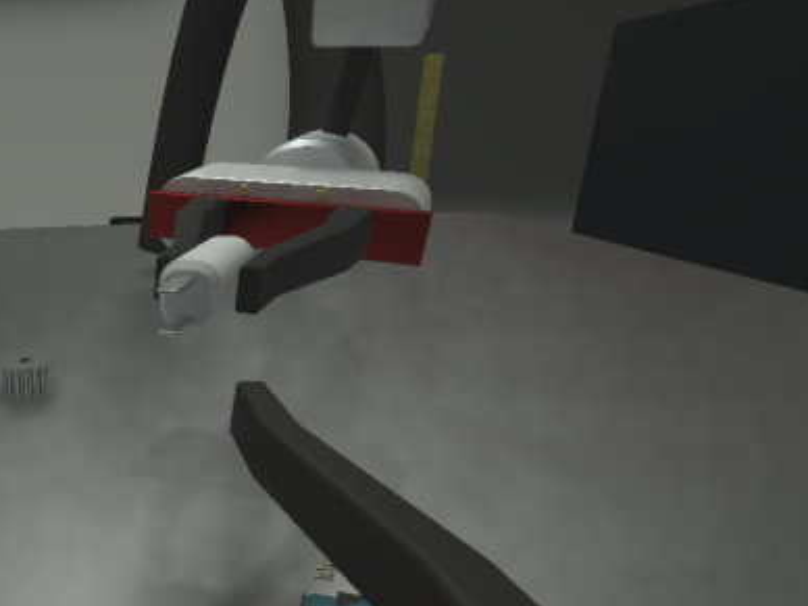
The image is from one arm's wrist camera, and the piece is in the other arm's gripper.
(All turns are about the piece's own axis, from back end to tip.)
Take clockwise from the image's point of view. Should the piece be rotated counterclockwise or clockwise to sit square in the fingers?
clockwise
